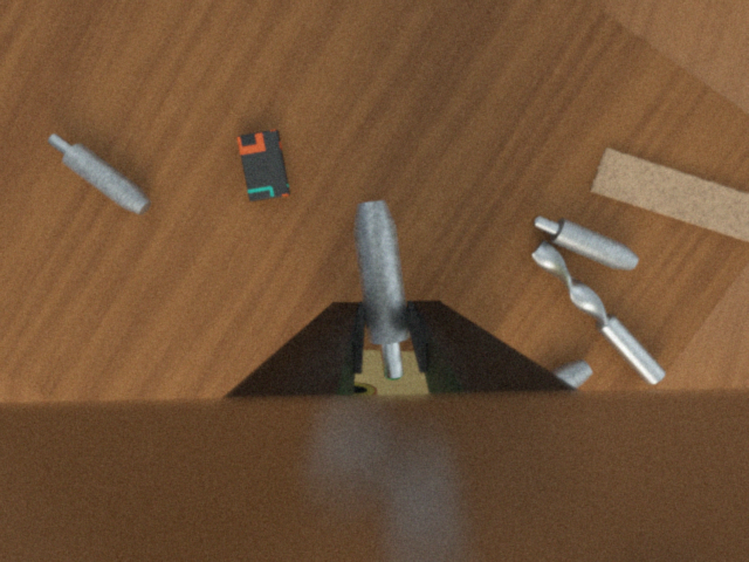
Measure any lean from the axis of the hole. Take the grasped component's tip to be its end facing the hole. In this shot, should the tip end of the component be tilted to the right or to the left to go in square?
It should be tilted to the left.
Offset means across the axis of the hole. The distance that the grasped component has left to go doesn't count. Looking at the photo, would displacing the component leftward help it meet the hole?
Yes
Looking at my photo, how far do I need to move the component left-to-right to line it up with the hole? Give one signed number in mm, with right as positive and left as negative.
-10 mm
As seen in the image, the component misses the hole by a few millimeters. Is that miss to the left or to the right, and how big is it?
To the right, 10 mm
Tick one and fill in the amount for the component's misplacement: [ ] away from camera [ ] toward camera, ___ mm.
Away from camera, 9 mm
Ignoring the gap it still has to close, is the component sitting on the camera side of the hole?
No
